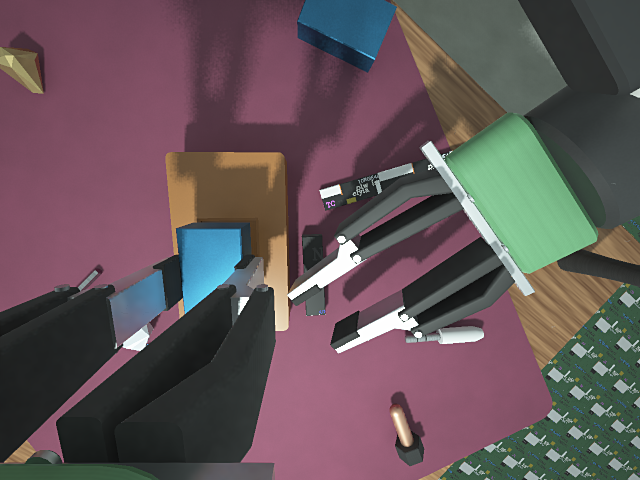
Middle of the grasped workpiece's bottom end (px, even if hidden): (224, 266)
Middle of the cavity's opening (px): (230, 262)
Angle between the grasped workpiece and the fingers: 0 degrees
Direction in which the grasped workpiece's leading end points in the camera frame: [0.00, -0.20, 0.98]
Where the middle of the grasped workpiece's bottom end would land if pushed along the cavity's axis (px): (232, 259)

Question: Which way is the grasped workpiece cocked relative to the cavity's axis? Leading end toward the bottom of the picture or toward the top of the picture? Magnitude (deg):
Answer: Up, 2 degrees

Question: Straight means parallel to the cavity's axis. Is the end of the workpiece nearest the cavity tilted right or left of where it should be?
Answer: right

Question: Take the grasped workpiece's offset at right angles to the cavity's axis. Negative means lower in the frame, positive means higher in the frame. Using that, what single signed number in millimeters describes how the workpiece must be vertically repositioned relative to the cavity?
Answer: -2.3 mm

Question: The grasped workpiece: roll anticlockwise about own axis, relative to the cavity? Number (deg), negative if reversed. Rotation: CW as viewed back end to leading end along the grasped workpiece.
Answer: 0
